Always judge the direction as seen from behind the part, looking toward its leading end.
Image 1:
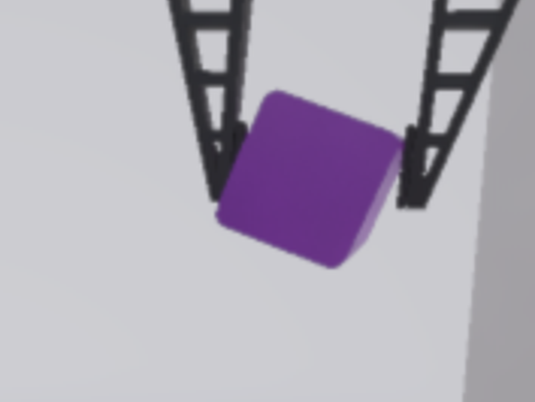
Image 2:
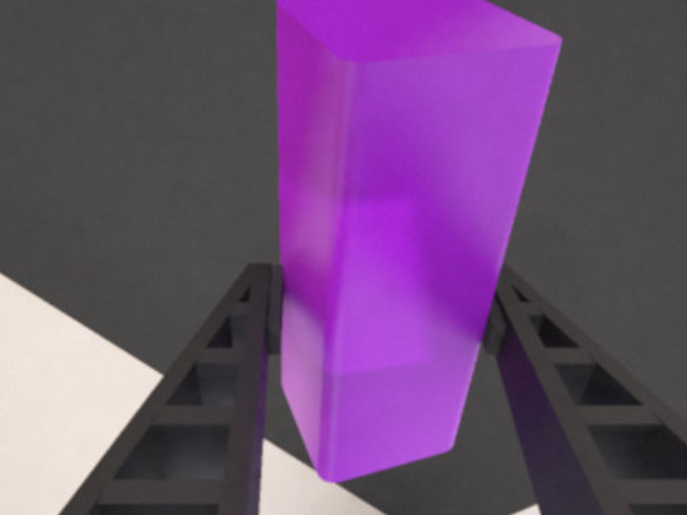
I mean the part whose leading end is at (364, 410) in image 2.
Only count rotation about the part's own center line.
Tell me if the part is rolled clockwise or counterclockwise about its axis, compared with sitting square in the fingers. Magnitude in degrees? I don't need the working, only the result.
18 deg counterclockwise
